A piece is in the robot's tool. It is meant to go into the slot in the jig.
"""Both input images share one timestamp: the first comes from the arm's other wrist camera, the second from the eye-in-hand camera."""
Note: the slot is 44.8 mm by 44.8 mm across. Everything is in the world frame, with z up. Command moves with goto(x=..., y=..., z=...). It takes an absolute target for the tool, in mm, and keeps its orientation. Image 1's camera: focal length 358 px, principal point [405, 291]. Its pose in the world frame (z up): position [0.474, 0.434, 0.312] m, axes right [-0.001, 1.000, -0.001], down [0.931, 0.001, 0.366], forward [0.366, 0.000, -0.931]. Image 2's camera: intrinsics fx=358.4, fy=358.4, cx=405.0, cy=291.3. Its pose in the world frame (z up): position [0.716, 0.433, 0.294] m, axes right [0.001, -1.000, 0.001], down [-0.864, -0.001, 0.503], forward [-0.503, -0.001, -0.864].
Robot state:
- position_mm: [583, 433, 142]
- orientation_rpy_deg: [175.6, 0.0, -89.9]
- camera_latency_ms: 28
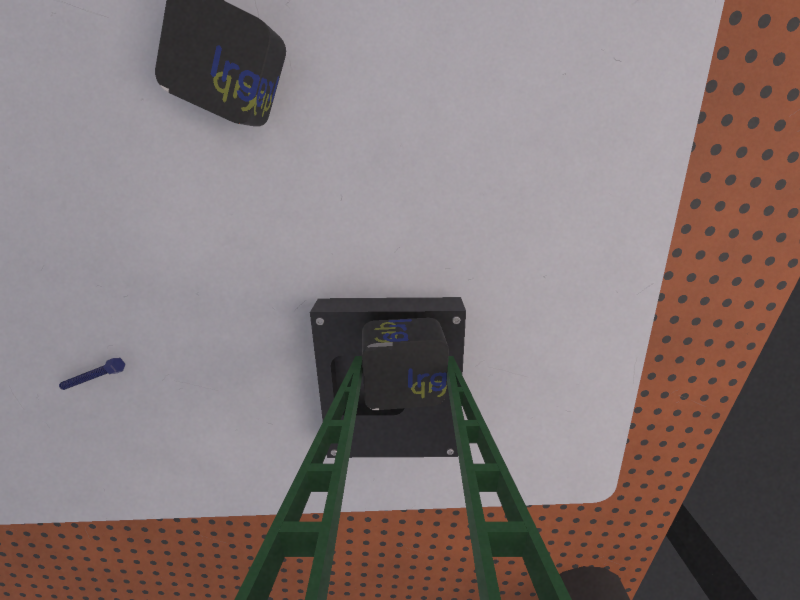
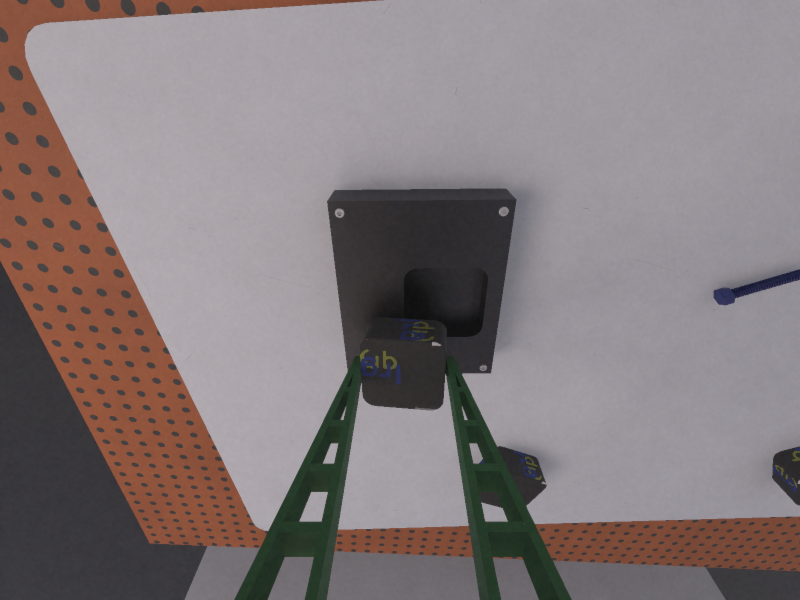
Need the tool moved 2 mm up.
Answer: goto(x=583, y=433, z=144)
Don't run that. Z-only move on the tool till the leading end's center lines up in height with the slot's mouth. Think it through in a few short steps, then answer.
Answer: Now at [583, 433, 142]
Move by [0, 0, -6]
x: 583 + 0 = 583
y: 433 + 0 = 433
z: 142 - 6 = 136
Answer: goto(x=583, y=433, z=136)
